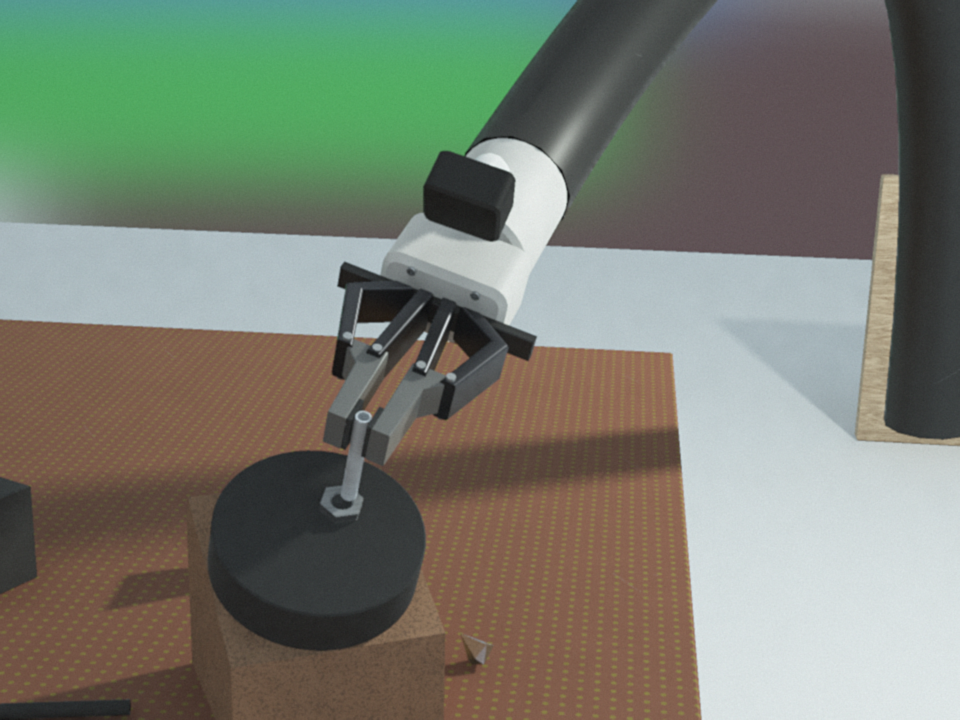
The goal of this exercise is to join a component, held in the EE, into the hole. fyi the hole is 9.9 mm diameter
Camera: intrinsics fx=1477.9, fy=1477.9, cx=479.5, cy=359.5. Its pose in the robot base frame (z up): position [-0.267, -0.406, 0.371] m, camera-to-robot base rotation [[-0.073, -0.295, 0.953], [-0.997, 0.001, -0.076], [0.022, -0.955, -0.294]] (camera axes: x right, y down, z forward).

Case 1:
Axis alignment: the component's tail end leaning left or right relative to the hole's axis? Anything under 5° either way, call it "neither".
neither
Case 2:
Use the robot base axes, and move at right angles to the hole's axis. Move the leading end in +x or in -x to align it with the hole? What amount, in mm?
-x, 2 mm
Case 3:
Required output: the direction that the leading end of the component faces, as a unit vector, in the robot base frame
[0.43, 0.13, -0.89]
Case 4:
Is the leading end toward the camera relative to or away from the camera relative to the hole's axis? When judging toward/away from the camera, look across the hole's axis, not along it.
Away
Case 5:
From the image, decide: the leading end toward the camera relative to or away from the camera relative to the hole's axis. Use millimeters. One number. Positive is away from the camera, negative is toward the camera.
3
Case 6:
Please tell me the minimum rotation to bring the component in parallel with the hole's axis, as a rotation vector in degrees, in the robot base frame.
[0, 0, 0]
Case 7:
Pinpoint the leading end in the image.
[348, 494]
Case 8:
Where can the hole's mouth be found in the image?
[341, 500]
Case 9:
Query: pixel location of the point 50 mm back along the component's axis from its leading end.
[362, 420]
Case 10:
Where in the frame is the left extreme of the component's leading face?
[341, 493]
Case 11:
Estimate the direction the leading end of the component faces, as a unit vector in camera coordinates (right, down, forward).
[-0.18, 0.72, 0.67]
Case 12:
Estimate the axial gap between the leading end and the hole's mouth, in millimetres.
2 mm
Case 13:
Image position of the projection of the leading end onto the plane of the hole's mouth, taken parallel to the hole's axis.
[348, 497]
